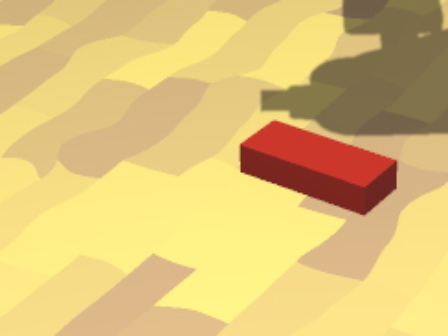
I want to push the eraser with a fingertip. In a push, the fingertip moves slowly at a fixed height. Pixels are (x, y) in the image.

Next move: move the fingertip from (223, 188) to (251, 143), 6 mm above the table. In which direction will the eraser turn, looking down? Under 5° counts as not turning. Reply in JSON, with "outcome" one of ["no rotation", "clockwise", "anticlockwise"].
{"outcome": "clockwise"}
